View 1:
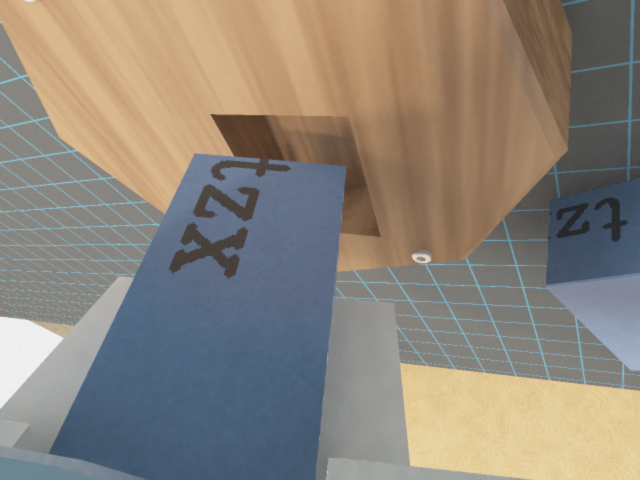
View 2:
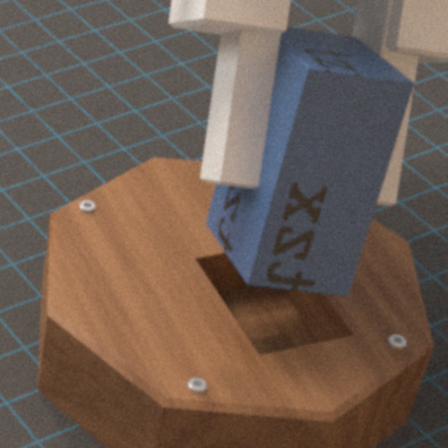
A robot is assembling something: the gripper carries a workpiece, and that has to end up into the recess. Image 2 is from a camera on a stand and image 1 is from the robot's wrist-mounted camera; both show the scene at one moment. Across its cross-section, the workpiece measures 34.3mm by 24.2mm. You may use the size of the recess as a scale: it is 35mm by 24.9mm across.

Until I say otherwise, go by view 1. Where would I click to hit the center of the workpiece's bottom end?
[273, 236]

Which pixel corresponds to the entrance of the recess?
[304, 181]

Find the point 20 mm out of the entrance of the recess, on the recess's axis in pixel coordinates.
[272, 273]

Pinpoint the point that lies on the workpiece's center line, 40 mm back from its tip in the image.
[221, 455]

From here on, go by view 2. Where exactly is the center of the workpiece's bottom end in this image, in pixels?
[273, 259]

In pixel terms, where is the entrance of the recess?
[272, 295]

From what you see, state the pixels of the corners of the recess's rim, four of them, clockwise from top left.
[194, 258], [284, 240], [354, 335], [259, 355]

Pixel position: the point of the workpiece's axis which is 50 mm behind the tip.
[332, 57]

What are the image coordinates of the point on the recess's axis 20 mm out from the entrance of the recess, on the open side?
[288, 233]

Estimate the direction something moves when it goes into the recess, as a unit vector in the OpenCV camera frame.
[-0.03, 0.75, 0.66]

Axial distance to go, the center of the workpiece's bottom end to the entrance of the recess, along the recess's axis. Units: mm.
12.6 mm

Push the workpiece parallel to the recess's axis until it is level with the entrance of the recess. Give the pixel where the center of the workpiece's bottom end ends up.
[263, 298]

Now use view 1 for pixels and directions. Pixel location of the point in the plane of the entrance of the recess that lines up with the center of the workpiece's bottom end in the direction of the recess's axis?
[293, 182]

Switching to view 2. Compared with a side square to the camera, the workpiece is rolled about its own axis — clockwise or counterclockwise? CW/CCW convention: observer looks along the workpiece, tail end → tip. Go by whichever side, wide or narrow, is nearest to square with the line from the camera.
Counterclockwise

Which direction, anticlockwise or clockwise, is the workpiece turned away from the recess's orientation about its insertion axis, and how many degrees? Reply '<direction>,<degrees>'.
clockwise,13

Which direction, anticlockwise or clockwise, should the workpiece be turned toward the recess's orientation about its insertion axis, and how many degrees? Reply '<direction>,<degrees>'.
anticlockwise,13

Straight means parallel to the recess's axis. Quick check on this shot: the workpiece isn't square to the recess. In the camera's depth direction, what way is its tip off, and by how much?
Toward the camera, 19°

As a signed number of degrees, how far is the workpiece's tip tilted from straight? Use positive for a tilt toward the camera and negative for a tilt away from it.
+19°

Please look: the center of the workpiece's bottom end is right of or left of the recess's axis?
Left

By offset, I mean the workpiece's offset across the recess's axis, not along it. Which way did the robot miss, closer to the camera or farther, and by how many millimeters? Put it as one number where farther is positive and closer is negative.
-1.7 mm

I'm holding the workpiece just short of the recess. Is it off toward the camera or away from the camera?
It's off toward the camera.

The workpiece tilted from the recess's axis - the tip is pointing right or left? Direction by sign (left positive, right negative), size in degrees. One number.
2

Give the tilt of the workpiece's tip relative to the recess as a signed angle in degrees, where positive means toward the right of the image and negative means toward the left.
-2°
